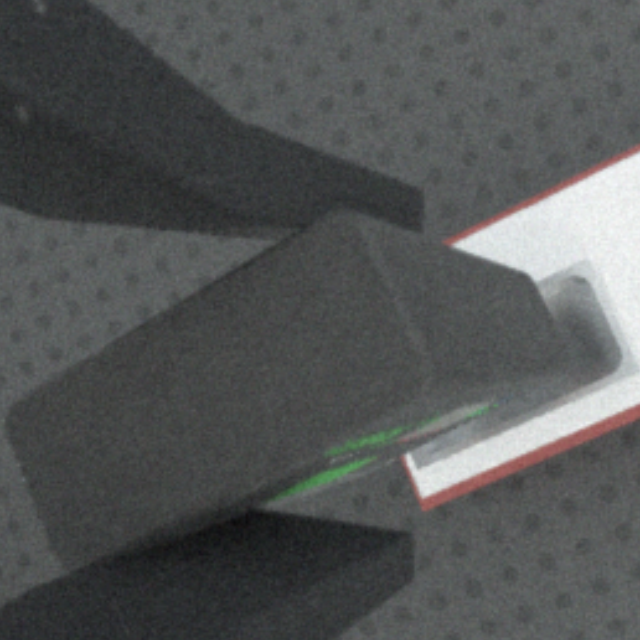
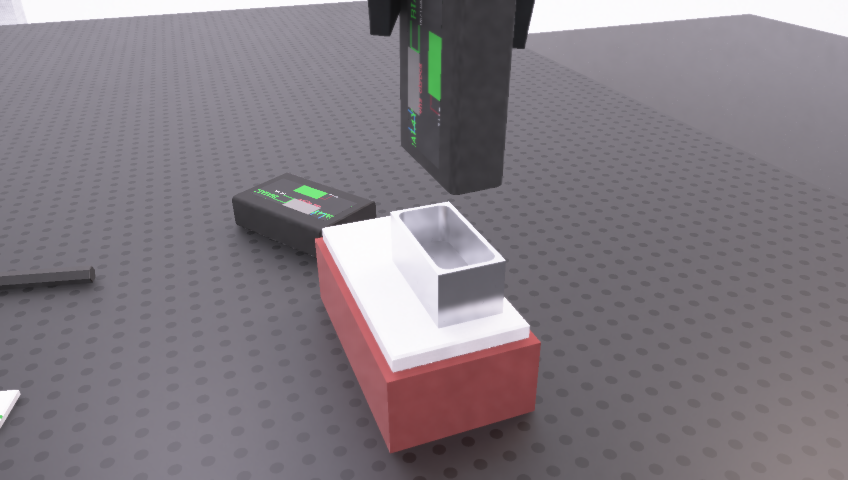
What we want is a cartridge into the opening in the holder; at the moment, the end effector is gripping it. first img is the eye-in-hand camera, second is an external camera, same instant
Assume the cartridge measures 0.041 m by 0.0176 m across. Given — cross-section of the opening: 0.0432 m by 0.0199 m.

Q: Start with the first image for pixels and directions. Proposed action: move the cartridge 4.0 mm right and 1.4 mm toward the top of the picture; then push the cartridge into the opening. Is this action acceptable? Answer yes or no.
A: No. Tilt the cartridge's tail end 2° right, pivoting on its tip. Turn it 3° clockwise, as seen from its tail end. Then make that move, and slide it straight in.
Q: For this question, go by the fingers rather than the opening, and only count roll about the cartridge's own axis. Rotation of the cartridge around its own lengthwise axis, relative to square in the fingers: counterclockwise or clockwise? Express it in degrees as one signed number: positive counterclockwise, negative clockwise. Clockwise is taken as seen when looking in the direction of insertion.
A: 30
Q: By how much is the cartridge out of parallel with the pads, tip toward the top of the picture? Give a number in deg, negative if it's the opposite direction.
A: -3
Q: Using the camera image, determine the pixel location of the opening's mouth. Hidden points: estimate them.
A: (501, 365)
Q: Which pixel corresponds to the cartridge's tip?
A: (438, 375)
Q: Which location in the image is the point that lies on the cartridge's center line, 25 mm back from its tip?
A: (376, 381)
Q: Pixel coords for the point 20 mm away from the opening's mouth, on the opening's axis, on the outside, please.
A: (474, 366)
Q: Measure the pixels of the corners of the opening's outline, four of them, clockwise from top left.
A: (381, 364), (584, 268), (629, 367), (421, 459)
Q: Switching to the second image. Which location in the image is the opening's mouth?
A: (444, 234)
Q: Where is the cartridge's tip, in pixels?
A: (448, 164)
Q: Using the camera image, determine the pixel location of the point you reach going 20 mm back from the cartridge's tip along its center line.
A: (450, 103)
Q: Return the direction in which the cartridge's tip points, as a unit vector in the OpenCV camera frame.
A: [-0.01, 0.85, 0.52]
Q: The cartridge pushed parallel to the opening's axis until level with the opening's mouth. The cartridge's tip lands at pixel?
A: (447, 240)
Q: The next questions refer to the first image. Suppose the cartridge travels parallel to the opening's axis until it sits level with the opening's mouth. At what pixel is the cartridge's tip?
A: (480, 373)
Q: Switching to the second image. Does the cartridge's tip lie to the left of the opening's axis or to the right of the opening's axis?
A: Right
